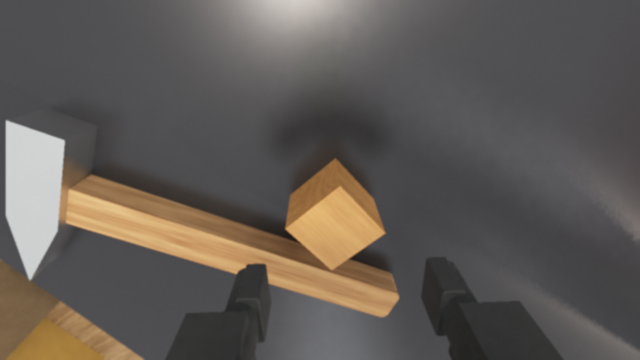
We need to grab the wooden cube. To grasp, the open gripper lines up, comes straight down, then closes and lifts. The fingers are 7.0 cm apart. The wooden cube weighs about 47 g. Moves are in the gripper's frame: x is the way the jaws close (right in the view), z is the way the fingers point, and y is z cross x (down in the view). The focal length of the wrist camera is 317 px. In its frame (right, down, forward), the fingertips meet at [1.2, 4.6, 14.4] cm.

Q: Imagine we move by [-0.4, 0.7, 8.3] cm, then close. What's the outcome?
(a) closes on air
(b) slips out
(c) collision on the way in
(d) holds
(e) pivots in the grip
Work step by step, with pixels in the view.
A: Open fingertips: [280, 206] and [380, 202]
Their height above the table: 0.9 cm
Way in: clear.
The fingers overlap it by 3.4 cm from their tips.
Width at the pads: 5.9 cm
Once gripped, the pads press on it head-on.
Weight: about 47 g
Center of mass: [333, 212], 0.1 cm horizontally from the middle of where it's gripped
The pads can hold that.
Answer: d
